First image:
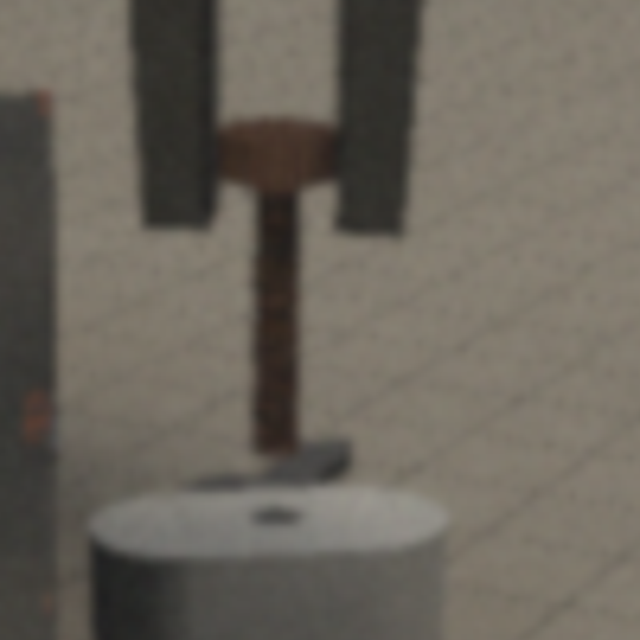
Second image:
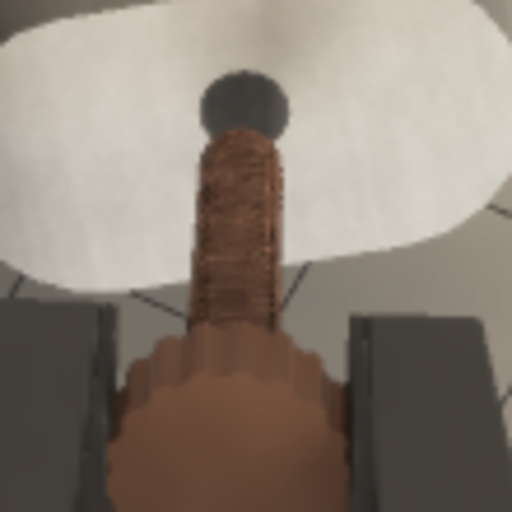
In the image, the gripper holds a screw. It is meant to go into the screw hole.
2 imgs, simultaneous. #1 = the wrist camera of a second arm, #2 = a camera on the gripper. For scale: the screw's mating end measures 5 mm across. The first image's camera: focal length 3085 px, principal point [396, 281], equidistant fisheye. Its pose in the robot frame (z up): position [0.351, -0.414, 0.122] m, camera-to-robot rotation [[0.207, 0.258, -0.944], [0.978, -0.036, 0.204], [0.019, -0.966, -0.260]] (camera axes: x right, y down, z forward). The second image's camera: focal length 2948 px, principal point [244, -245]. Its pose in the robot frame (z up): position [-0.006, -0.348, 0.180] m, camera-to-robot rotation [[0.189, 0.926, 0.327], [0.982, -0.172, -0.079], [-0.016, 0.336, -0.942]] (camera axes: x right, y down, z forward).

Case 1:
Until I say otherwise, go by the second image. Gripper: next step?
It's lined up and straight, so guide it straight in.
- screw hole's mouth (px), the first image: [276, 516]
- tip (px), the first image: [275, 451]
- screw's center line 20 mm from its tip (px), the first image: [276, 251]
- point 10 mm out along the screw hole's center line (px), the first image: [276, 418]
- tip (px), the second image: [240, 164]
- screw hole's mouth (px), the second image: [244, 111]
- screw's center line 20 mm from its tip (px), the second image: [233, 348]
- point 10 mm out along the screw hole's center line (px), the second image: [241, 191]
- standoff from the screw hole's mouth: 6.7 mm
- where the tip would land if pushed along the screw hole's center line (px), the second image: [242, 112]
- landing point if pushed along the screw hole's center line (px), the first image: [275, 516]
